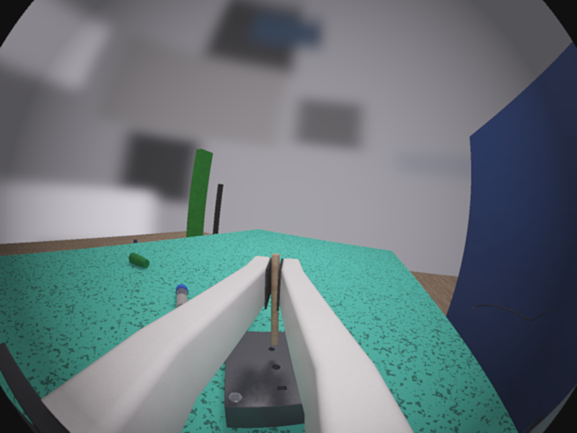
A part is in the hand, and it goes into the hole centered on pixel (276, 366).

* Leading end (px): x=274, y=343
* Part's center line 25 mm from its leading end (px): x=274, y=307
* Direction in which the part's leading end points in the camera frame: [-0.03, 1.00, -0.01]
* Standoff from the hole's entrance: 11.8 mm
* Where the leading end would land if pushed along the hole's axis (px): x=272, y=357
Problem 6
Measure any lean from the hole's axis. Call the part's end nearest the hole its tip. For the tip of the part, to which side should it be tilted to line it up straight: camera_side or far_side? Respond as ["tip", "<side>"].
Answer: ["tip", "far_side"]
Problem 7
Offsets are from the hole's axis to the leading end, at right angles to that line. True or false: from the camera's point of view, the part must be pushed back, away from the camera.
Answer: False
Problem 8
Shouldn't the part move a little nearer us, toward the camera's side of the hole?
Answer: Yes
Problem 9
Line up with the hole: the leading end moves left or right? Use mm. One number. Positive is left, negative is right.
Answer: -2.8
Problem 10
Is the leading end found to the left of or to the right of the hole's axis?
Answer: Left
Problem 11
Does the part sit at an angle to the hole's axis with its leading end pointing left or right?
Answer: Right
